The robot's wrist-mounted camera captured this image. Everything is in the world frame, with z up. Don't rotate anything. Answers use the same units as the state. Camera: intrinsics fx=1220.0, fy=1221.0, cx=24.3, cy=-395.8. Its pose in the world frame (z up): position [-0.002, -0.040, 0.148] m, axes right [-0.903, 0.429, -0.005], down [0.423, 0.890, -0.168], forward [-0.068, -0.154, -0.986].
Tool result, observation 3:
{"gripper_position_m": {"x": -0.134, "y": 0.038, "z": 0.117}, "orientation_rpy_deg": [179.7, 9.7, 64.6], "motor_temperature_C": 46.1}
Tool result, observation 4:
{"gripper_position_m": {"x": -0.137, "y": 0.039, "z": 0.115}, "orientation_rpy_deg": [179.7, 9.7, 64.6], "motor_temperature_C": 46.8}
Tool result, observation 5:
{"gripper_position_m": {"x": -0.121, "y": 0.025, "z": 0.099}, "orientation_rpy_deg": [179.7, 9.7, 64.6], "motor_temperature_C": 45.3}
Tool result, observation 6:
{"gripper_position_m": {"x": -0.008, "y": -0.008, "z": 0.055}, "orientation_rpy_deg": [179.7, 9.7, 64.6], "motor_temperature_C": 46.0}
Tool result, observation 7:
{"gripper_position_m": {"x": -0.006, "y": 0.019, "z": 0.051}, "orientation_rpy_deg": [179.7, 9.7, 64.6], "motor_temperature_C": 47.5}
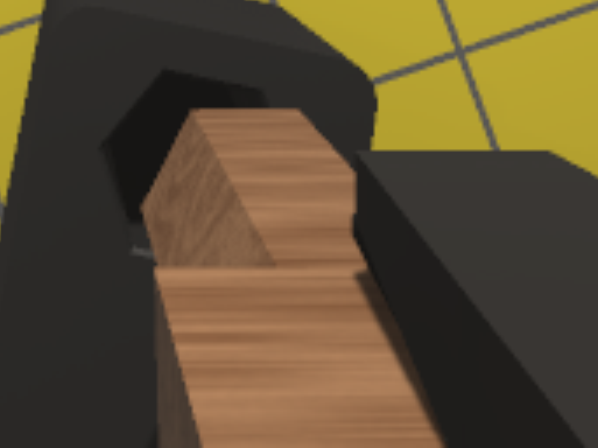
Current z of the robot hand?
0.051 m

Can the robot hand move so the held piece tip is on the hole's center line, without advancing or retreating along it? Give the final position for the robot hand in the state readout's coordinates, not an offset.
{"x": -0.002, "y": 0.018, "z": 0.051}

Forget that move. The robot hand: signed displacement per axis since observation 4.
{"x": 0.131, "y": -0.020, "z": -0.064}
